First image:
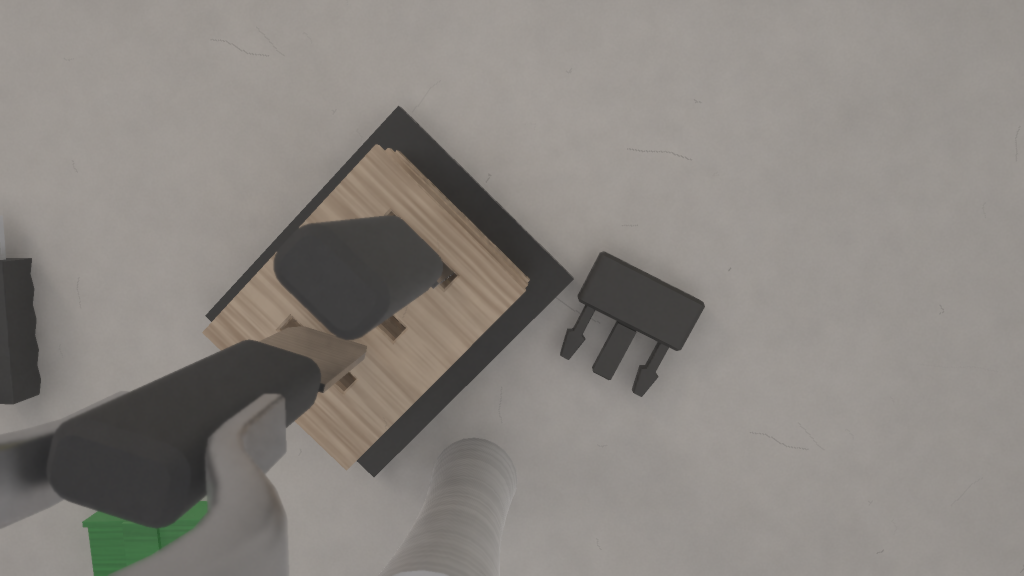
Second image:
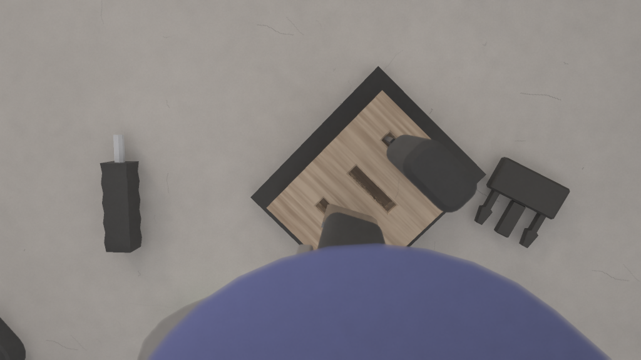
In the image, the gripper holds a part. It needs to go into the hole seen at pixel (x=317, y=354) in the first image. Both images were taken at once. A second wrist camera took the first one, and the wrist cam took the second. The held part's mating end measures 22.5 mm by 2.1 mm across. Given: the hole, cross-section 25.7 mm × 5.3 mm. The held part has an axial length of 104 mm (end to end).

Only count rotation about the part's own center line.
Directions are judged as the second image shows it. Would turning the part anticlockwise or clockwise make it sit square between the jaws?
Anticlockwise
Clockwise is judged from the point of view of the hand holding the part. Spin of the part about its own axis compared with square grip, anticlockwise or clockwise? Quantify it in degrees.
16° clockwise
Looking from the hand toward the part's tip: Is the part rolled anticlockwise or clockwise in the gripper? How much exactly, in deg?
16° clockwise
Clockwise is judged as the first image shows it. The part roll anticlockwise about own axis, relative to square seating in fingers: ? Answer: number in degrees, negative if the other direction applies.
-16
